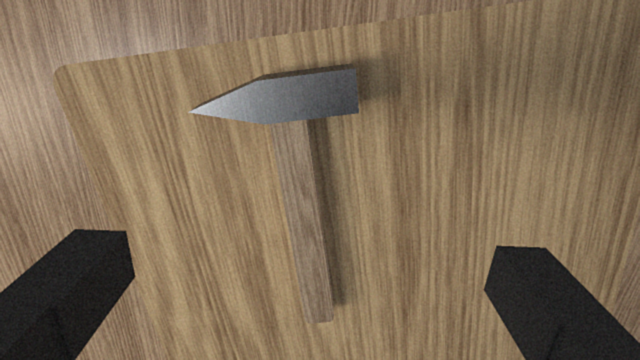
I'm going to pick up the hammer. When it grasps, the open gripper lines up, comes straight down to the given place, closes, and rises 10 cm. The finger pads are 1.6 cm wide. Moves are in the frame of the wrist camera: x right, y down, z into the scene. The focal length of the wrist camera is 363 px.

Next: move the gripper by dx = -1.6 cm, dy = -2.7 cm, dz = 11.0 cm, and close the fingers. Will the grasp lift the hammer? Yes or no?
Yes
